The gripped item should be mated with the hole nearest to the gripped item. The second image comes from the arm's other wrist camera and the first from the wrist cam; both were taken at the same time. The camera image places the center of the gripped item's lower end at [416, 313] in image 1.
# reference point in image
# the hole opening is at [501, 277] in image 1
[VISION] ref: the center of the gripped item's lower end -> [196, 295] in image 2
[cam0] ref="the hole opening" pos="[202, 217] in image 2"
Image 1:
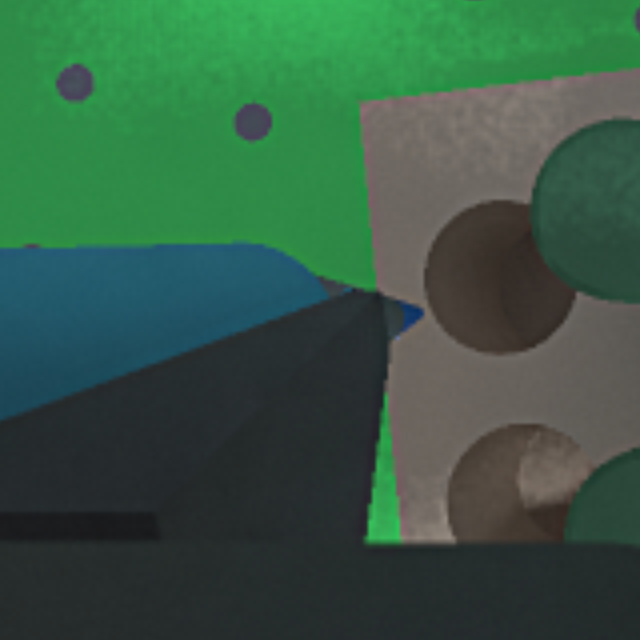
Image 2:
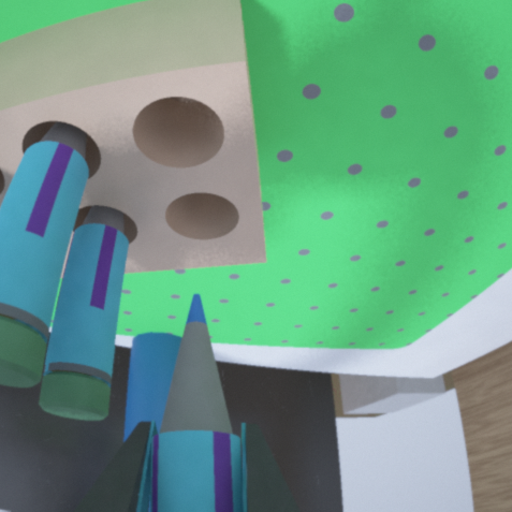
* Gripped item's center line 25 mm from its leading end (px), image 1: [301, 331]
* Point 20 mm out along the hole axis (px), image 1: [444, 269]
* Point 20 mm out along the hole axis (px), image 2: [199, 277]
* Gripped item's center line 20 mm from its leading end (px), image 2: [195, 373]
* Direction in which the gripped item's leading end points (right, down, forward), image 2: [-0.04, -0.77, 0.63]
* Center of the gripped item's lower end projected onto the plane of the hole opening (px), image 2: [200, 205]
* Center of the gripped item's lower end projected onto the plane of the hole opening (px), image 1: [501, 317]
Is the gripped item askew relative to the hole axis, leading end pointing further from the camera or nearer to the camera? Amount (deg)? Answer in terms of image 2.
Further, 5°
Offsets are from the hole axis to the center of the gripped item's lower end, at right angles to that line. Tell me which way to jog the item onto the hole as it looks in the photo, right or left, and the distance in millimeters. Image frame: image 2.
Right, 0.6 millimeters
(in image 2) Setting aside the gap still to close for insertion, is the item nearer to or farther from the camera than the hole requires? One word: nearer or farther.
nearer
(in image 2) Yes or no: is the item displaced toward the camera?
Yes
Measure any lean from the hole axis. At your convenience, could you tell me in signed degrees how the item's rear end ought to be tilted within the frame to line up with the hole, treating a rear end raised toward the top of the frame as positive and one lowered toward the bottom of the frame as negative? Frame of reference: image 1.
+5°
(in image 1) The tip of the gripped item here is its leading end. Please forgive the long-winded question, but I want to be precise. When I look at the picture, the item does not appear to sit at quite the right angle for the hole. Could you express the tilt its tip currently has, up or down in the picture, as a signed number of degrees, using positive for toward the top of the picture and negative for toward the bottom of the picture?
+5°
